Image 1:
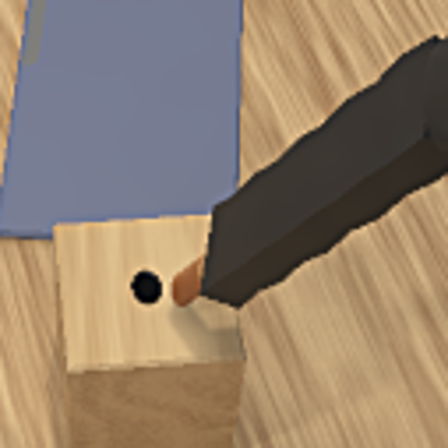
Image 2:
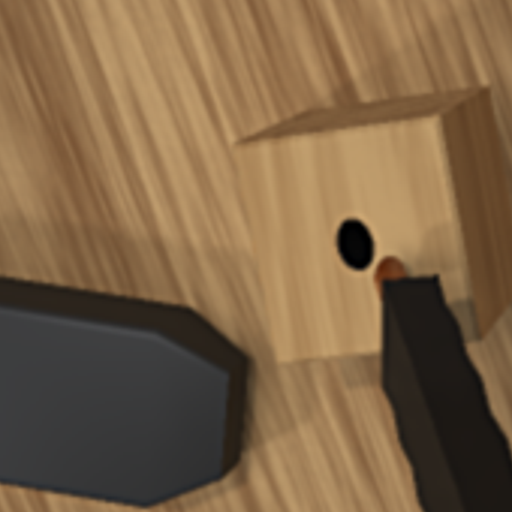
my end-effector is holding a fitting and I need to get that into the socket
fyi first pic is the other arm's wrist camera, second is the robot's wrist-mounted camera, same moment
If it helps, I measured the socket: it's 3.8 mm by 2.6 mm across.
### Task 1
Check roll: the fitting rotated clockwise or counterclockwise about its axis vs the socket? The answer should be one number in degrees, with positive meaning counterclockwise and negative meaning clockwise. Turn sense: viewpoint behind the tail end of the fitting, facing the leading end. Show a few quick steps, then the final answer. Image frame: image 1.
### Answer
Across its leading end, its midline runs from (170, 286) to (192, 293)
Matched to the socket, that would run from (170, 288) to (192, 291)
So it's rolled about 12° clockwise
So: -12
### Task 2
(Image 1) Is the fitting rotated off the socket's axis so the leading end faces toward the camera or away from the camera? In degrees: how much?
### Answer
away, 15°
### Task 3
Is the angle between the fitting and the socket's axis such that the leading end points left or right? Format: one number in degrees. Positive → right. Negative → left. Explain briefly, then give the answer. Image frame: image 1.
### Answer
Leading end at (181, 290)
30 mm back along its center line: (365, 156)
If it were straight, that would be at (204, 45)
The difference has a component of 168.4 px right
At about 13.37 px/mm, that's 168.4 / 13.37 = 12.6 mm
Its tail end leans asin(12.6 / 30) = 25° that way, so its leading end points left
So: -25
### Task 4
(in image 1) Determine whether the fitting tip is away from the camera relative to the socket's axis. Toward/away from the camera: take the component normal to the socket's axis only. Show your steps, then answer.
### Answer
Image 1: leading end at (181, 290), socket at (146, 287)
Image 2: leading end at (389, 276), socket at (355, 244)
Let g be the gap along the axis, d the offset away from image 1's camera, and s the offset to the right in image 1
s ≈ 3.3 mm
In image 1 it looks 0.0 mm out along the axis: 0.62 g + 0.79 d - 0.01 s = 0.0
In image 2 it looks -0.5 mm out along the axis: 0.37 g - 0.59 d - 0.72 s = -0.5
Solving: g = 2.3 mm, d = -1.7 mm
So: no
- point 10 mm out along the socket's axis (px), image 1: (151, 218)
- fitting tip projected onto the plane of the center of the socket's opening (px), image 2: (397, 268)
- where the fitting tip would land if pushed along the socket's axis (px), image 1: (180, 304)
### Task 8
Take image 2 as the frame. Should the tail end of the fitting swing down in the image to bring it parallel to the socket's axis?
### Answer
no
